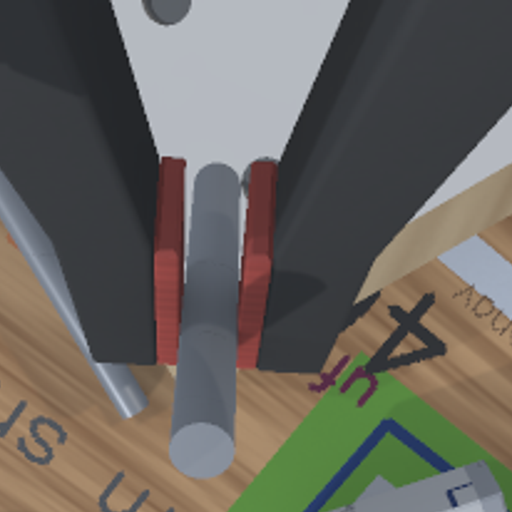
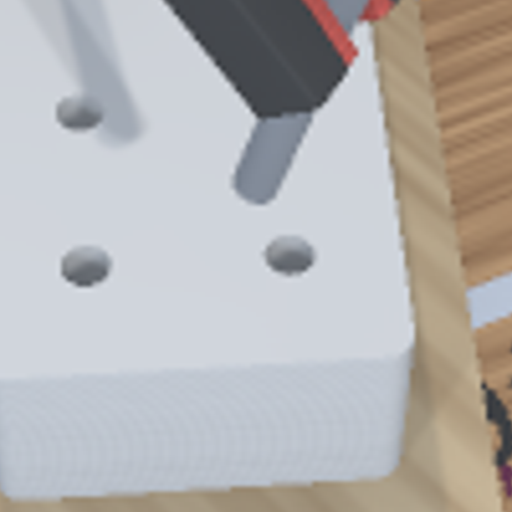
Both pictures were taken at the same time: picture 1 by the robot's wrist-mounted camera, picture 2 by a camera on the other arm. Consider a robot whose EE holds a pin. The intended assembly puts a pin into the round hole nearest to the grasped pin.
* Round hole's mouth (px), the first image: [265, 182]
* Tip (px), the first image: [217, 186]
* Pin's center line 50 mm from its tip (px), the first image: [205, 389]
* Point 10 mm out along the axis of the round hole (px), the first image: [267, 191]
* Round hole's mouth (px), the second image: [289, 255]
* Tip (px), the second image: [255, 183]
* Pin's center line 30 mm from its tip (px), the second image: [317, 45]
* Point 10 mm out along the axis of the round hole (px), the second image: [291, 207]
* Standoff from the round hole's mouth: 21.0 mm
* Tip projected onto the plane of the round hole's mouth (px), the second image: [254, 285]
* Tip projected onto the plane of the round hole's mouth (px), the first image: [218, 167]
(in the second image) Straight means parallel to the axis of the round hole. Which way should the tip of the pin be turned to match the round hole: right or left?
Right
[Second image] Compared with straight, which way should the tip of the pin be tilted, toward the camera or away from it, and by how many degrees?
Toward the camera, 7°
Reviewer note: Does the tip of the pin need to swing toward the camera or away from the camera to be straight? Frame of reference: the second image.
The tip needs to swing 7° toward the camera.
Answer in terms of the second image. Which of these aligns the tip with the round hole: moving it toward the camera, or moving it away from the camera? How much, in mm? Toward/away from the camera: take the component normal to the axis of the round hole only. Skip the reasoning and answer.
Away, 5.2 mm
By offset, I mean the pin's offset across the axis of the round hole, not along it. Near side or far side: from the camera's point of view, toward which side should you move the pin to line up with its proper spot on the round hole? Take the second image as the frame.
Far side
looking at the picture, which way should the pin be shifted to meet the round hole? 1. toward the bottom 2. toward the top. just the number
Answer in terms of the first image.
1
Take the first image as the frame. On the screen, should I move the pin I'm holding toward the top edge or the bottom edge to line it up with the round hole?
bottom
